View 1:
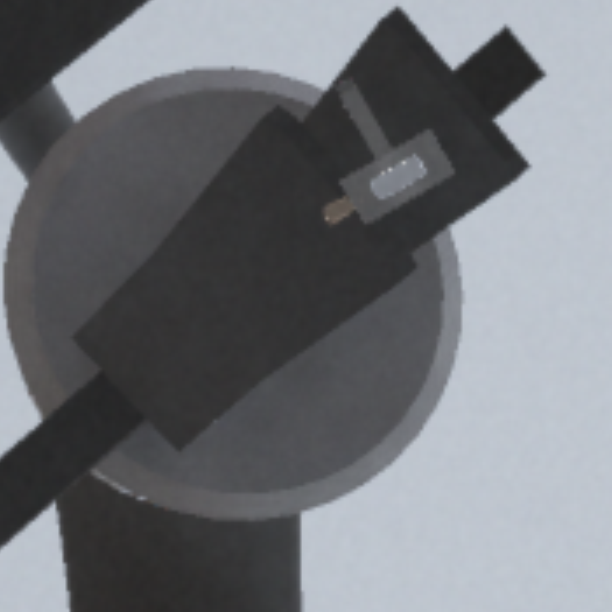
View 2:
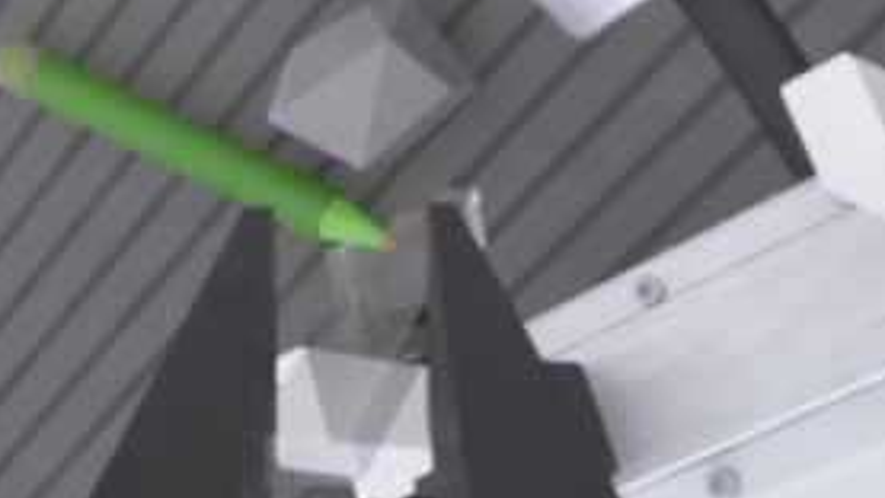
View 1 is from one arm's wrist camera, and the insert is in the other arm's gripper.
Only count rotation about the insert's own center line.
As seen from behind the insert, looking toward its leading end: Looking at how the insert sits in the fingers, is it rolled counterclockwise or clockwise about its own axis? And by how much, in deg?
10 degrees counterclockwise

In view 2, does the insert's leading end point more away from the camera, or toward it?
away

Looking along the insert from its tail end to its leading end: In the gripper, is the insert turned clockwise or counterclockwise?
counterclockwise

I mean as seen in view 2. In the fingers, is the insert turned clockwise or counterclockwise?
counterclockwise
